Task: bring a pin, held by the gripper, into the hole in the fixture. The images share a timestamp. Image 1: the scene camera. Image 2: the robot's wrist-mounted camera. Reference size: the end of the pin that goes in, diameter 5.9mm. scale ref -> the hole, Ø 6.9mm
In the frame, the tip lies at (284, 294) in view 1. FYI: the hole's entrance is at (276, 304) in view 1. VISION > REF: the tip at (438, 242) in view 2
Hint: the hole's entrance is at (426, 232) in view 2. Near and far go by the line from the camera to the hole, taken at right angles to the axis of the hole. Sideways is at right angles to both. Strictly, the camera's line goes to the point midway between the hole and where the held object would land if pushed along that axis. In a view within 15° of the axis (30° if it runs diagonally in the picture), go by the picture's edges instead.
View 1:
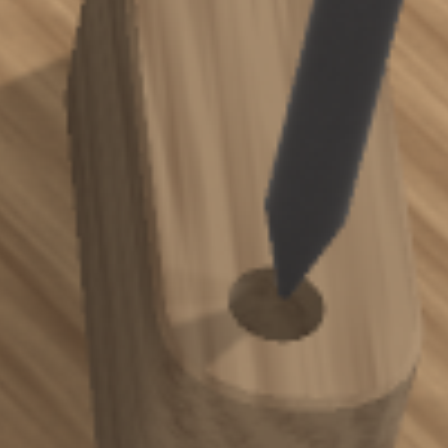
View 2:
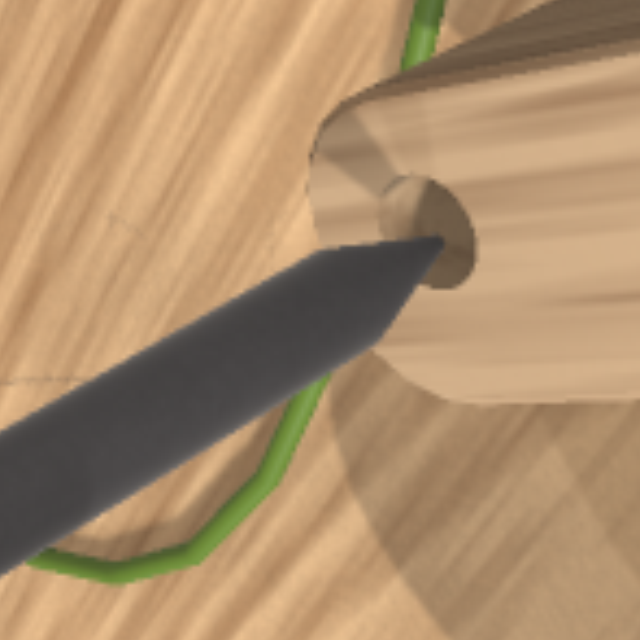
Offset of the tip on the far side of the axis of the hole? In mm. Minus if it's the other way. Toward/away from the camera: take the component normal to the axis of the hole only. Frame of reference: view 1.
1
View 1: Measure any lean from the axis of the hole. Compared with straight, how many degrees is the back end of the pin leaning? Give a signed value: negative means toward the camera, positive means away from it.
+2.6°
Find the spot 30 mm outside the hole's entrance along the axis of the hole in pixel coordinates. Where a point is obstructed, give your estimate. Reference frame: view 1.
(348, 13)
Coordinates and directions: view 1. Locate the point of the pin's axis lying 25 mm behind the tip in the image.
(347, 43)
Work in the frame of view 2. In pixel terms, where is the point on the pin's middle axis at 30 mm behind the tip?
(80, 455)
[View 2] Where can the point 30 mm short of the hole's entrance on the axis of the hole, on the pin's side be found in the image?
(49, 434)
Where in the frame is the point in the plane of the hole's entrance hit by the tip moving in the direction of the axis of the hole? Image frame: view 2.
(440, 241)
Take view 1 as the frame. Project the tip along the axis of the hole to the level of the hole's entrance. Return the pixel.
(284, 296)
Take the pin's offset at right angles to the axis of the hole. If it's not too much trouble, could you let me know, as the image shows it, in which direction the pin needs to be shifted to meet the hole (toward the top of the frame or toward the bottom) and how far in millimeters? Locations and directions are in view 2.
Toward the top of the frame, 1 mm
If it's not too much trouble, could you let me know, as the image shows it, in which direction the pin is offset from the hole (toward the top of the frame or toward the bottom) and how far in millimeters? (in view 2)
Toward the bottom of the frame, 1 mm
